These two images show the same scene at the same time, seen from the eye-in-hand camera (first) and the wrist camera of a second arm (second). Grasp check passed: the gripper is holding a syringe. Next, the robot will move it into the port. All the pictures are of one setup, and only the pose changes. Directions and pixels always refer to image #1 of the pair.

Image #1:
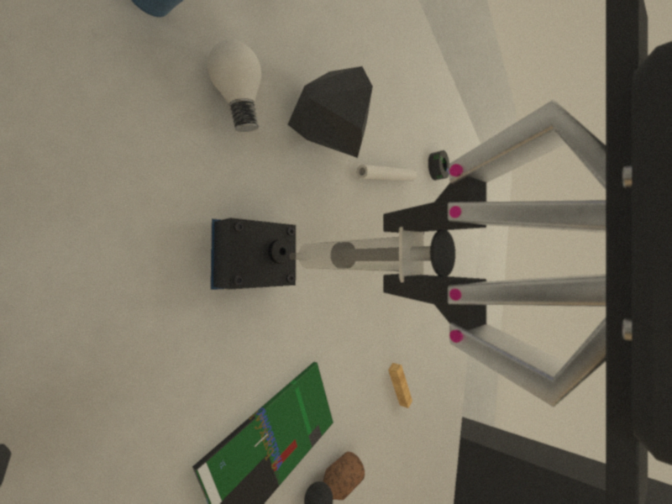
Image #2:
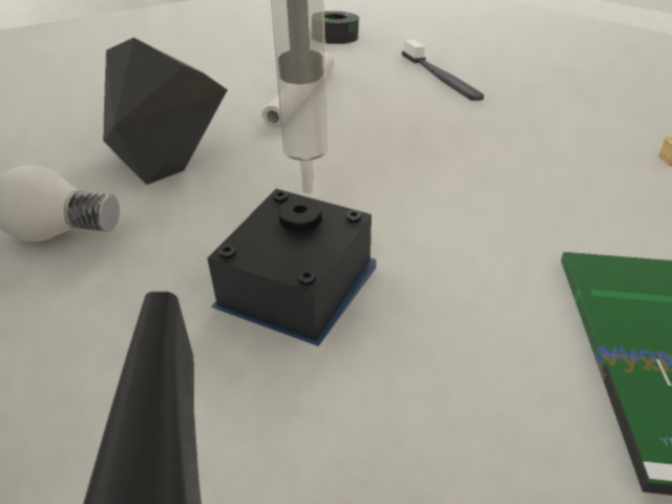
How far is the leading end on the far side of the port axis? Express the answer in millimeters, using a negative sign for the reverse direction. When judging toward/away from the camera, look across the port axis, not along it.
1
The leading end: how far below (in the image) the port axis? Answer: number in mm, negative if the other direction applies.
4
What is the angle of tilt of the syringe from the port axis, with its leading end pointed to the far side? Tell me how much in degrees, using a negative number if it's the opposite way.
0
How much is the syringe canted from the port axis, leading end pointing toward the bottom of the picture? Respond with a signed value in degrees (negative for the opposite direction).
0
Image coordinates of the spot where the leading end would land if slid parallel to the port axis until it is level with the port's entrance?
(284, 256)
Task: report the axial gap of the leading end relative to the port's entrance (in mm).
9

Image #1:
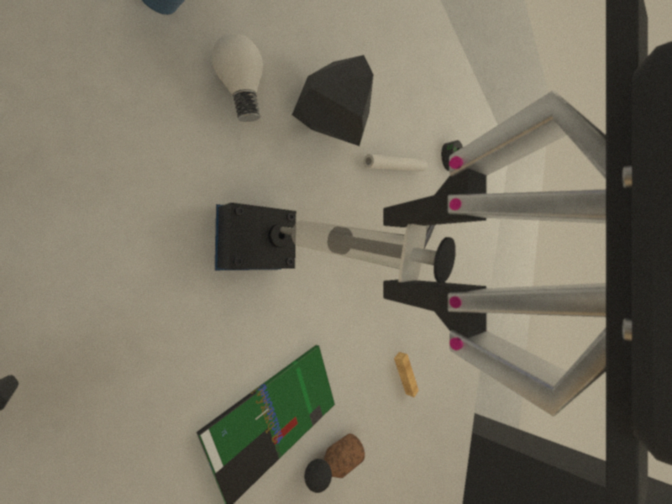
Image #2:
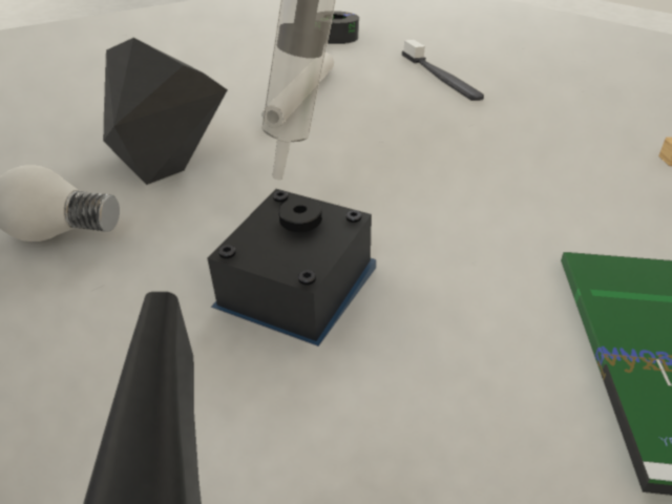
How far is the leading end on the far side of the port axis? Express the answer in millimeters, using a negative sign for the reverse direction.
-10
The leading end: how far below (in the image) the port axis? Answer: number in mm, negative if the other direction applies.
-4
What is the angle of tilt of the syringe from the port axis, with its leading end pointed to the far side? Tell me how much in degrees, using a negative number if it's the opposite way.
-9
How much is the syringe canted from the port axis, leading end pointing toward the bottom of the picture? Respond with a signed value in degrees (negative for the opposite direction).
-11
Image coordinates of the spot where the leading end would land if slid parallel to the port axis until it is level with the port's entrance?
(268, 231)
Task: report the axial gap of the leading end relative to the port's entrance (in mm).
21

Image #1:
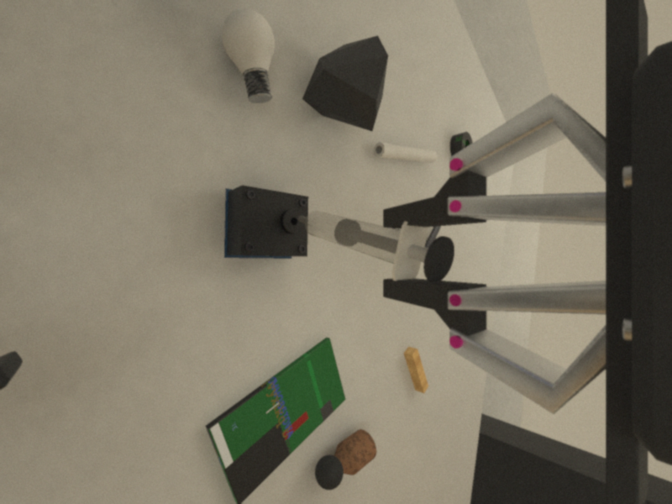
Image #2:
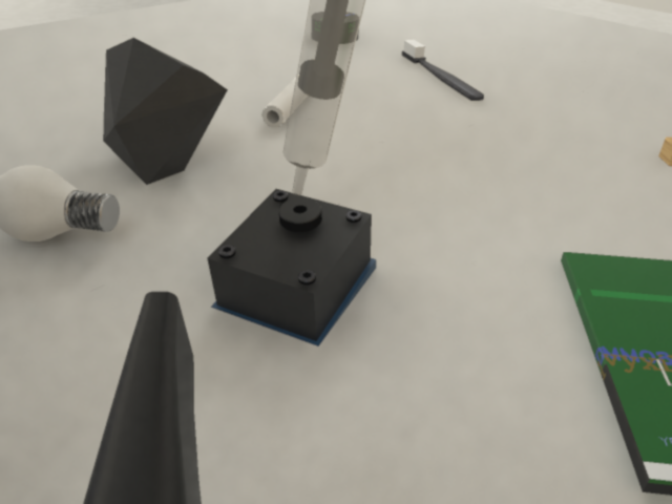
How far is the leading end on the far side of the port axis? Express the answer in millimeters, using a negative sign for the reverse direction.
1
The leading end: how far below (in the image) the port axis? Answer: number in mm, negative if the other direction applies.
-1
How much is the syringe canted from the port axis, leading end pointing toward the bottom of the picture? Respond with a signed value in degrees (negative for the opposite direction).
-14
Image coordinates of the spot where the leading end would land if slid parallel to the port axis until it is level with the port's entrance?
(294, 219)
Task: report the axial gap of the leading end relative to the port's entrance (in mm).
8

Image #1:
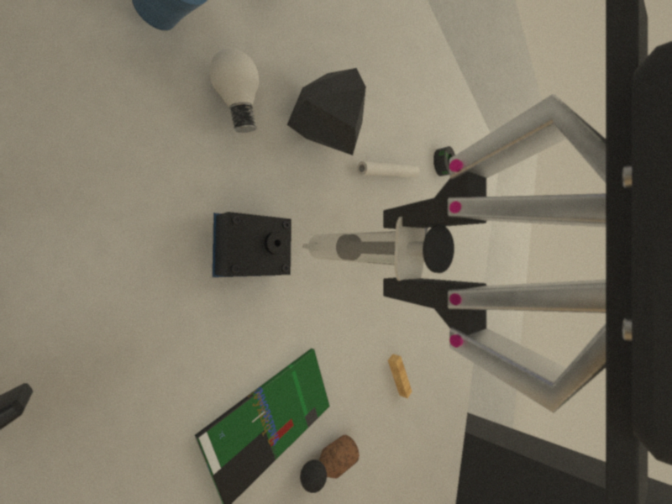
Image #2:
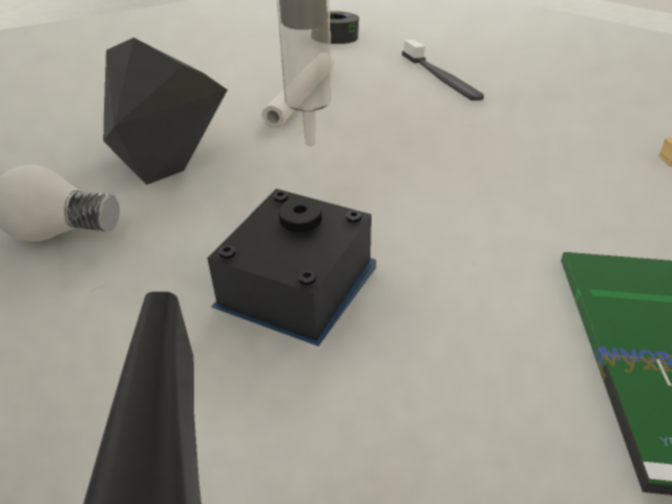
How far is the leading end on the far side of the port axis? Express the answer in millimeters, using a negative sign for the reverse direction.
6
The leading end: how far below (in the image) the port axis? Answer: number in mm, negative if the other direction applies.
3
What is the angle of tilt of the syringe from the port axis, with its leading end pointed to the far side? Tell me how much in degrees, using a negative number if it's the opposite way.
4
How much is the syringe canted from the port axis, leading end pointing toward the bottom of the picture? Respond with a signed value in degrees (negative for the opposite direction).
-2
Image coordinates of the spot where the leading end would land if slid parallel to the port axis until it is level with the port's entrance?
(284, 246)
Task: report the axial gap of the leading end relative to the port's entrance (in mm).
27

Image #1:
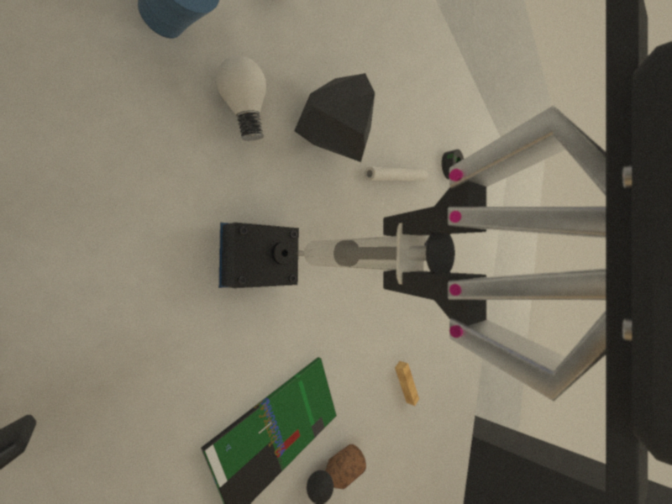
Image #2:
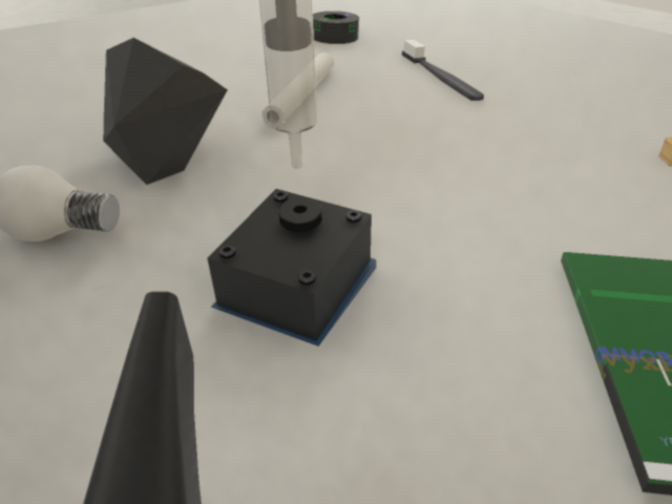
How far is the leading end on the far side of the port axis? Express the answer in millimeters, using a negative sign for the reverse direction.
0
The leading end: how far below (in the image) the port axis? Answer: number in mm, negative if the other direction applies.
0
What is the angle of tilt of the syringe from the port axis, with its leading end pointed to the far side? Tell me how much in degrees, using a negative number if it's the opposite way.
0
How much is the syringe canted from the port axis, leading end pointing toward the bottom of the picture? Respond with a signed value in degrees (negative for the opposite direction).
0
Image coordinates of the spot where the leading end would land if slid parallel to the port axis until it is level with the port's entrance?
(284, 253)
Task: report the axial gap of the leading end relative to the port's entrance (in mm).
20

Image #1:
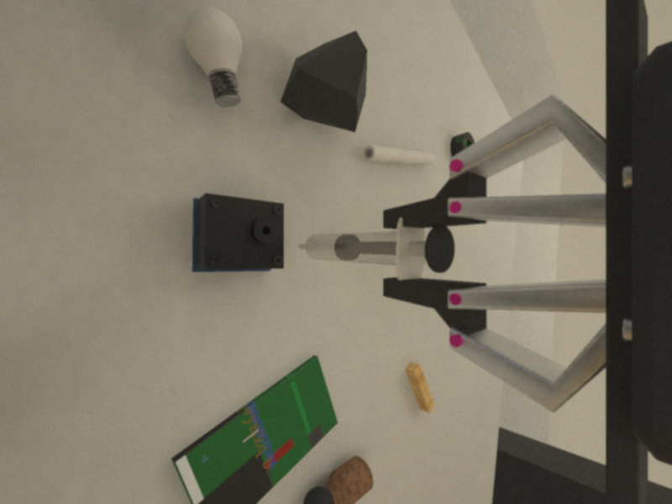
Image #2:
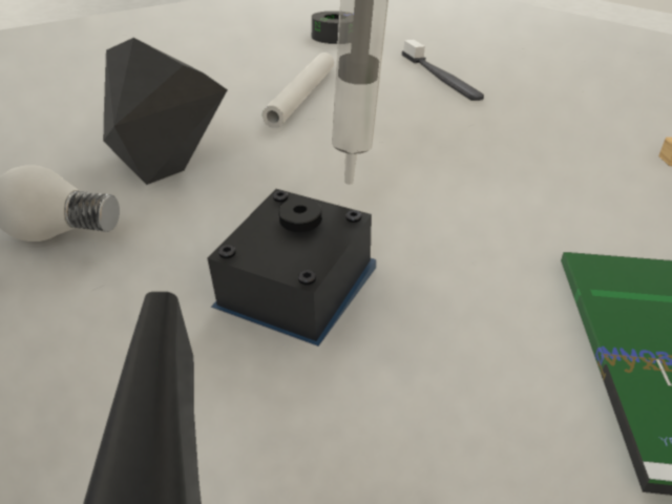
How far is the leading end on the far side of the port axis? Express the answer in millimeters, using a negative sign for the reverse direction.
23
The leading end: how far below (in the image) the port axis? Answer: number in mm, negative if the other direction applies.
15
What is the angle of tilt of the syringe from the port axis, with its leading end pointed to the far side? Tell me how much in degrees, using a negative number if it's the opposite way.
-1
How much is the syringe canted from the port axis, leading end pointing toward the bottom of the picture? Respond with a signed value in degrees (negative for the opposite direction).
-4
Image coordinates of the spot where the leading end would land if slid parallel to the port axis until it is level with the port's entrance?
(300, 246)
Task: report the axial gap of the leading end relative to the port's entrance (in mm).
0
